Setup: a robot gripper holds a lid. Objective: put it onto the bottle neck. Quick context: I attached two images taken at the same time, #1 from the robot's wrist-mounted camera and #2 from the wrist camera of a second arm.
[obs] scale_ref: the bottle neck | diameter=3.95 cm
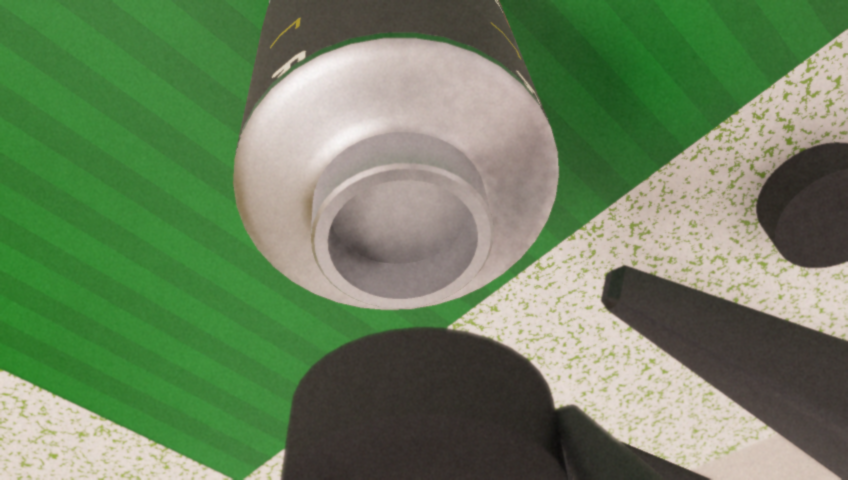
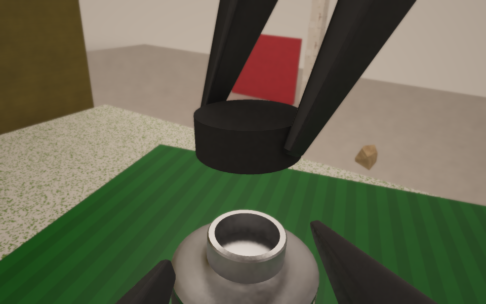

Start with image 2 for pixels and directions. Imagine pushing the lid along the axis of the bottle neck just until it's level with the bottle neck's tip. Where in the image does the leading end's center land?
x=243, y=235

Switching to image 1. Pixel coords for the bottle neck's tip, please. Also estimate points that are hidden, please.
x=403, y=243

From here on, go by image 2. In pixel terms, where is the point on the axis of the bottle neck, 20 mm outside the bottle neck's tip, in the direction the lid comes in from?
x=249, y=198

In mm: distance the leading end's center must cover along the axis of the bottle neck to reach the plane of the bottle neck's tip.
45.2 mm

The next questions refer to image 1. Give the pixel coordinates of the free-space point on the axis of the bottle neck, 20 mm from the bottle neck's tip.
x=409, y=306

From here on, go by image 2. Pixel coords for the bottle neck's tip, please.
x=247, y=232

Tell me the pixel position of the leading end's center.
x=248, y=151

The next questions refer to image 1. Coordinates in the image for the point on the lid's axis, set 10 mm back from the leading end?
x=423, y=467

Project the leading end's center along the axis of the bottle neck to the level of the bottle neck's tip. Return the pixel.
x=407, y=253

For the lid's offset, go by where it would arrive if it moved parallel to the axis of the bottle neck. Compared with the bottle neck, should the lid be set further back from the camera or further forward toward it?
Further forward

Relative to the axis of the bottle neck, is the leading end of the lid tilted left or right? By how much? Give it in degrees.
right, 4 deg

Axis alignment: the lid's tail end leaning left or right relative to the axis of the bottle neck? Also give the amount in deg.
left, 4 deg

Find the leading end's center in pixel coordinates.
x=422, y=417

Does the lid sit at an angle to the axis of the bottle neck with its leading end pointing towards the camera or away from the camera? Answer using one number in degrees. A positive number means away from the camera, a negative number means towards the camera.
-1

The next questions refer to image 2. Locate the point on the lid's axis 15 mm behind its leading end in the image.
x=248, y=117

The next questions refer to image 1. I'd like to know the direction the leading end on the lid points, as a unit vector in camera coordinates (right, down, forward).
[-0.02, -0.63, 0.78]
